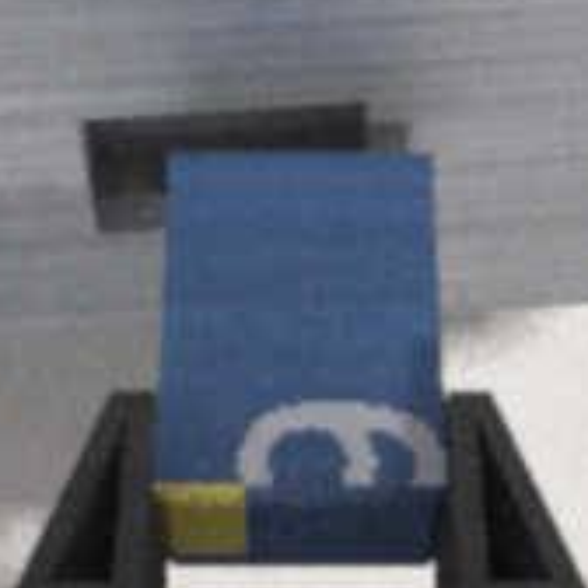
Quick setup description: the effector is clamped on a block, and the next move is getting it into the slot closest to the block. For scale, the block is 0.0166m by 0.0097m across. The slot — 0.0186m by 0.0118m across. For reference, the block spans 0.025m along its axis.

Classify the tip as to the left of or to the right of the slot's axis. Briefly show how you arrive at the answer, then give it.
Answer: Tip at (301, 193), slot at (227, 171)
Gap along the axis ≈ 2.4 mm
Pushed straight in, it lands at (298, 164)
Its miss has a component of 71.5 px right
Scale that way ≈ 15.07 px/mm
Offset = 71.5 / 15.07 = 4.7 mm
Answer: right
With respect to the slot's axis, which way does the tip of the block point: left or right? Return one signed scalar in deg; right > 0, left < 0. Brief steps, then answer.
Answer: Tip at (301, 193)
20 mm back along its center line: (301, 458)
If it were straight, that would be at (322, 457)
The difference has a component of 21.3 px left
At about 16.66 px/mm, that's 21.3 / 16.66 = 1.3 mm
Its back end leans asin(1.3 / 20) = 4° that way, so its tip points right
Answer: 4
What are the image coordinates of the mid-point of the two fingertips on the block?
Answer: (301, 444)
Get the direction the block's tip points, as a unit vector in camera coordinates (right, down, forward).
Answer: [0.00, -0.89, 0.46]
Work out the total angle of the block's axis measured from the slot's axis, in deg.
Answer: 4 deg
